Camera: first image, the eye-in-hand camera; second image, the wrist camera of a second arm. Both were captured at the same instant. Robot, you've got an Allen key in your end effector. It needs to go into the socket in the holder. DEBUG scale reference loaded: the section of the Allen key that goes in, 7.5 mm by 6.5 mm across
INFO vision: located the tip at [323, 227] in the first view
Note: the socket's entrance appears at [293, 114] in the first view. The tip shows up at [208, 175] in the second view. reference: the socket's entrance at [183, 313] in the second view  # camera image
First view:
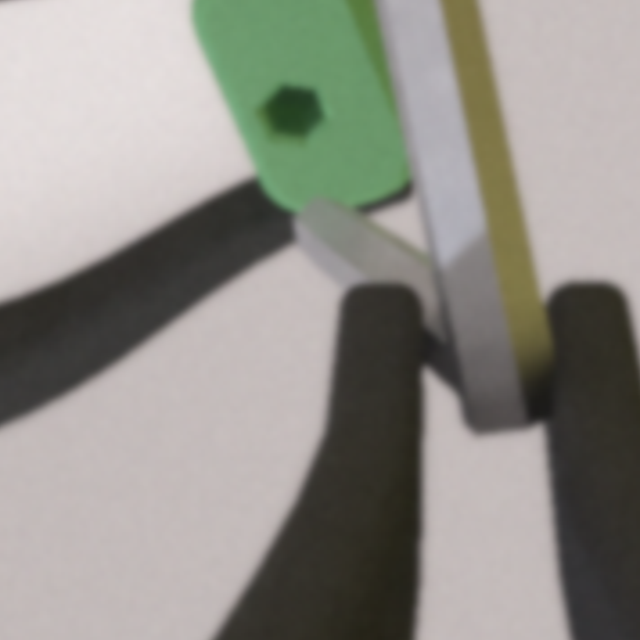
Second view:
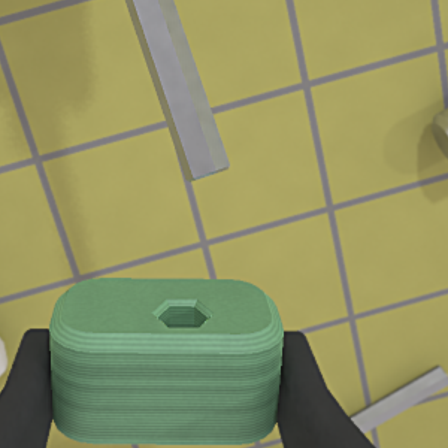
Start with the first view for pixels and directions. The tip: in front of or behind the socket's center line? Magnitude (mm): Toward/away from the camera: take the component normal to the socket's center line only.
1.8 mm behind

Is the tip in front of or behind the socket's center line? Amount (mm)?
1.8 mm behind

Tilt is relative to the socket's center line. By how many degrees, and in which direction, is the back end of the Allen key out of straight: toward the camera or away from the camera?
26.4°, toward the camera

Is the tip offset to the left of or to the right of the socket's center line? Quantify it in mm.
4.7 mm right

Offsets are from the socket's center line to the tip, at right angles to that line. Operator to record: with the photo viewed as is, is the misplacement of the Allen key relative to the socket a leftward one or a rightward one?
Rightward

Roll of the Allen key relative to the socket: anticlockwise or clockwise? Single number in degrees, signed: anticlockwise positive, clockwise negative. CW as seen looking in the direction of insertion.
-10.9

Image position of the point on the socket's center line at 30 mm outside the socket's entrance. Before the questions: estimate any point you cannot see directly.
[279, 246]

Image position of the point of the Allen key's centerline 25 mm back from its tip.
[361, 256]

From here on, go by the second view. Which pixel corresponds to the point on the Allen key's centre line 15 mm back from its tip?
[178, 86]

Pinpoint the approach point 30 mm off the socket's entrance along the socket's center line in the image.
[188, 137]

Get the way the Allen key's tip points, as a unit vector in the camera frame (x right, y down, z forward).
[0.32, 0.95, -0.04]

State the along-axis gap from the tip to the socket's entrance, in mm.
22.7

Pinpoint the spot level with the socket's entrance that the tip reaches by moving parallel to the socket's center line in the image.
[204, 302]

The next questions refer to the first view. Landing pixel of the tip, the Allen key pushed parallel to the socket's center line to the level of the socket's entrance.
[329, 129]

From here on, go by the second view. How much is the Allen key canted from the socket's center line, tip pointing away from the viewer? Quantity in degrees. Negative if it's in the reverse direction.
-18.9
